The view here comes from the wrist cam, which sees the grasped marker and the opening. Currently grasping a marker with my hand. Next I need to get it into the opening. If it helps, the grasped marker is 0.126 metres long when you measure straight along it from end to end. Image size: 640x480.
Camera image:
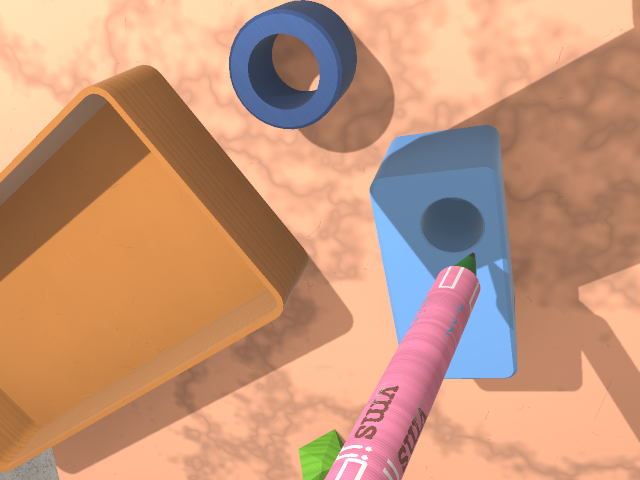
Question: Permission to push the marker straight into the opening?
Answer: No. Tilt the marker's back end 9.9 deg right, pivoting on its leading end. Move the marker 7.4 mm left and 5.3 mm closer to the camera. Then push it straight in.
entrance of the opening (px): [452, 226]
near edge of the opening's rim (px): [454, 198]
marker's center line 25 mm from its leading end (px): [453, 294]
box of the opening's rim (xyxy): [421, 198, 483, 253]
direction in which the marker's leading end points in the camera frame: [0.41, -0.42, 0.81]
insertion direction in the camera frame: [0.25, -0.45, 0.86]
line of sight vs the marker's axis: 29.1 deg
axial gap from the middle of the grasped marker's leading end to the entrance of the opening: 7.1 mm
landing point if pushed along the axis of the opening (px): [473, 243]
